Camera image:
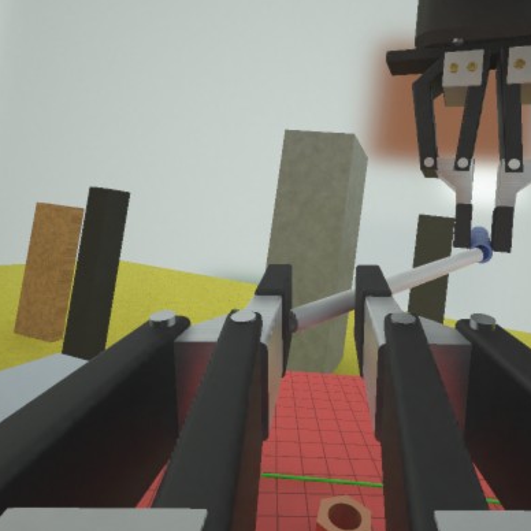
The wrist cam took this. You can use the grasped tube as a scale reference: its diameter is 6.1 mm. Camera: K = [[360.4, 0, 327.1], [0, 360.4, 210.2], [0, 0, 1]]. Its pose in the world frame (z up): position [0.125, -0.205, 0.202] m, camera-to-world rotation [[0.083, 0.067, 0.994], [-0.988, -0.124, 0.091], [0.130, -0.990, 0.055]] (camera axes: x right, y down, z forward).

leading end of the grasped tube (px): [476, 254]
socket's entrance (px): [480, 252]
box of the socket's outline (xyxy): [472, 245, 489, 260]
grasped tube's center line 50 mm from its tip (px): [405, 280]
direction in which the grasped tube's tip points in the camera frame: [0.76, -0.10, 0.64]
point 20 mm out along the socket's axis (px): [482, 265]
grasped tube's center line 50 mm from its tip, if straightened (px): [479, 296]
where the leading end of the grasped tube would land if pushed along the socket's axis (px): [476, 252]

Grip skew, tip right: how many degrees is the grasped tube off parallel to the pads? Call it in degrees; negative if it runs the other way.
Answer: 50

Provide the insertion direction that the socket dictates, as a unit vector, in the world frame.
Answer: [0.93, -0.26, 0.25]

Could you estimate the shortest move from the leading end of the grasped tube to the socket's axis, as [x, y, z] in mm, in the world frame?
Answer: [-0.5, -1.8, 0.0]

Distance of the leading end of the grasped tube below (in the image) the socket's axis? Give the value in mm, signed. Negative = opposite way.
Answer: 0

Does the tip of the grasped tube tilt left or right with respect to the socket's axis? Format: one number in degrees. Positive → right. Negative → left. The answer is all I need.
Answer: 28

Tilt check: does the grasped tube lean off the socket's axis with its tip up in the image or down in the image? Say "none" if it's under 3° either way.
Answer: none

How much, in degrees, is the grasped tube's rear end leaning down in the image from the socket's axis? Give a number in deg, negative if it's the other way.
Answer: 0
